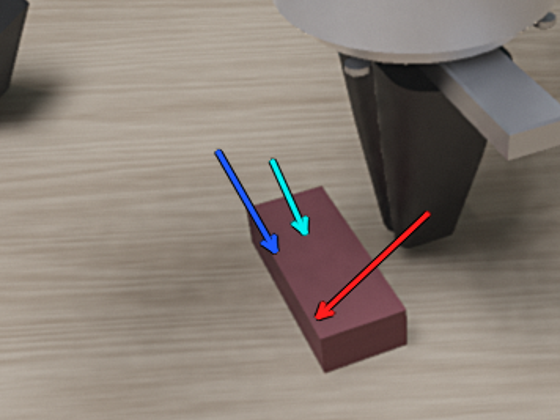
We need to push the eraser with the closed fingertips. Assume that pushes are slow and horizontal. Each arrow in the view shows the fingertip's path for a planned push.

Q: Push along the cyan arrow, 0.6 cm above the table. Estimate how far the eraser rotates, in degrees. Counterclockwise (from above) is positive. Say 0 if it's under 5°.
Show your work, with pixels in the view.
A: The push goes from [272, 161] to [304, 232].
In the view, it goes mostly down.
The center of mass is at [323, 273].
The push's line passes through the center of mass.
Pushing down, through the center of mass, slides it with almost no turn.
Answer: 0
